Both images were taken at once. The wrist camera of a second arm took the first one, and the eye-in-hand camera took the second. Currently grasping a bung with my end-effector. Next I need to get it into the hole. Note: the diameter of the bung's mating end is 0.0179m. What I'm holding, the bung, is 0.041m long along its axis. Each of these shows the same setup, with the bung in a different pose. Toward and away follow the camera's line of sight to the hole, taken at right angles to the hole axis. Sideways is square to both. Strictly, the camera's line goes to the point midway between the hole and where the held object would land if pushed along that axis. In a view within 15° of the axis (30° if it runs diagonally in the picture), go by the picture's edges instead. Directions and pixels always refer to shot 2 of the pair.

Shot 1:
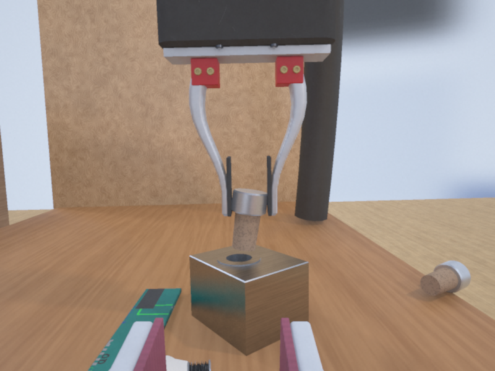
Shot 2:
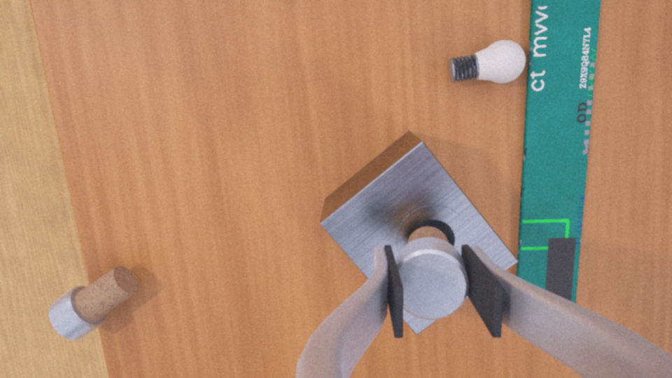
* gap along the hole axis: 7.5 mm

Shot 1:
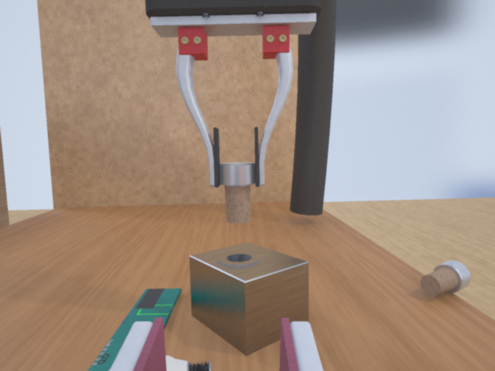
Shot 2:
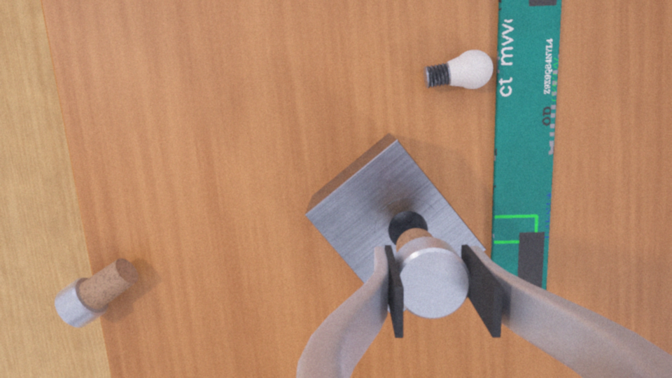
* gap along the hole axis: 27.0 mm

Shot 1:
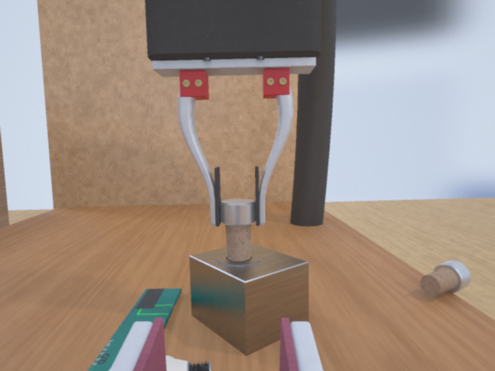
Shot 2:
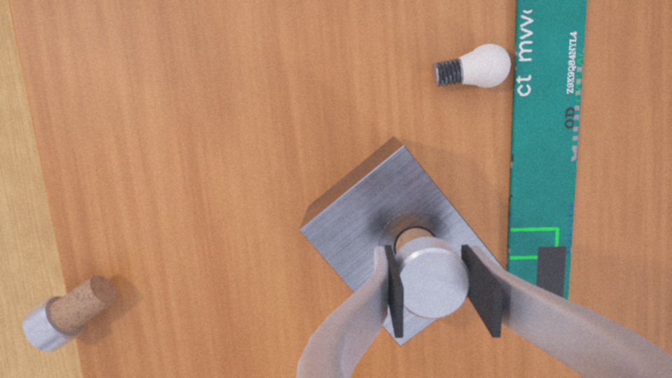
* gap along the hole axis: 0.2 mm

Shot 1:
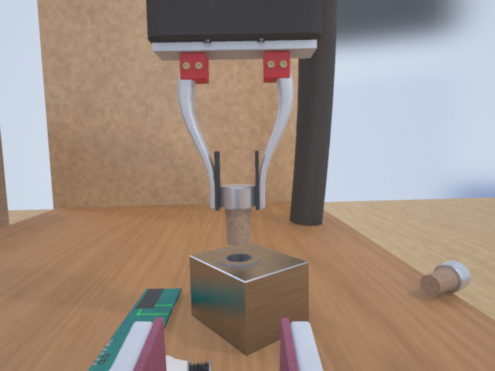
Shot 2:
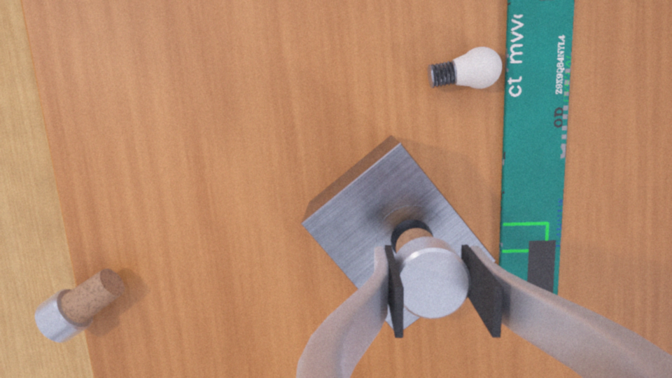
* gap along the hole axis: 11.1 mm
